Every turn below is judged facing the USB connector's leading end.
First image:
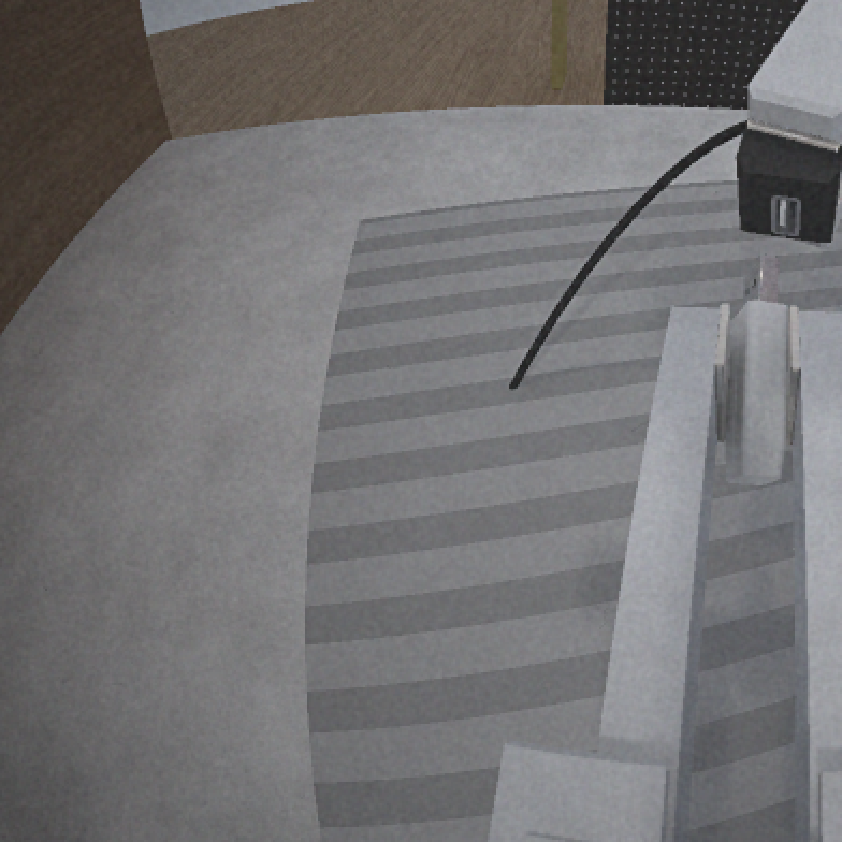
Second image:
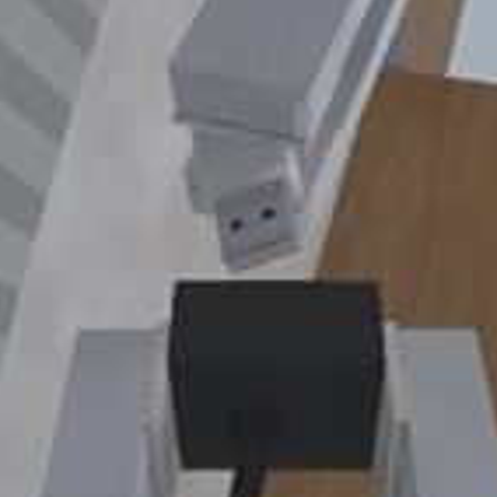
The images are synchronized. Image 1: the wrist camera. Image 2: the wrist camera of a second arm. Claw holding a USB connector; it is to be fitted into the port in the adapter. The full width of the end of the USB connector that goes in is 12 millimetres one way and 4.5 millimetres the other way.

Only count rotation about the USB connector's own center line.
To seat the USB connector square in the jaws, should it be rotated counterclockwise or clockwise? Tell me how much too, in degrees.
Clockwise, 19 degrees
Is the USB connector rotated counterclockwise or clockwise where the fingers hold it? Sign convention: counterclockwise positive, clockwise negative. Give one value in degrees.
19
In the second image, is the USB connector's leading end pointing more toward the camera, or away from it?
Toward
